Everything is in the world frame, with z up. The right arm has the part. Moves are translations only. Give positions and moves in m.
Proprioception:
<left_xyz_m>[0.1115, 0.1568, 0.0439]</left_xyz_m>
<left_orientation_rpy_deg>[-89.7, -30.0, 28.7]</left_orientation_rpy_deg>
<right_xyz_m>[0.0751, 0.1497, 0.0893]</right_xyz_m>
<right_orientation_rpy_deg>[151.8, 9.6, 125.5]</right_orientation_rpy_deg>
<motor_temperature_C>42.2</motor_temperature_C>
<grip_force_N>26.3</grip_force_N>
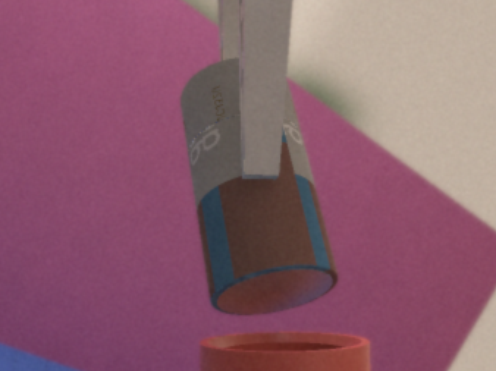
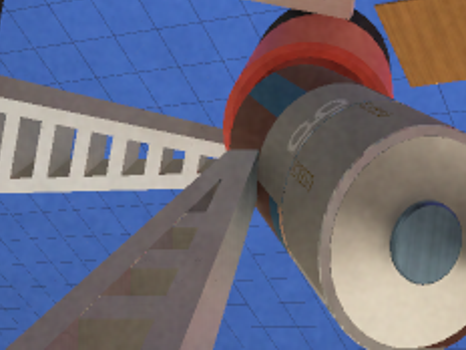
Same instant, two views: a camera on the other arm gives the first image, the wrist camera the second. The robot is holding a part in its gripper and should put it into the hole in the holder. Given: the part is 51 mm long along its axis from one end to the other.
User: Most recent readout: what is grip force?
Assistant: 26.3 N
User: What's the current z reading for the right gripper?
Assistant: 0.0893 m
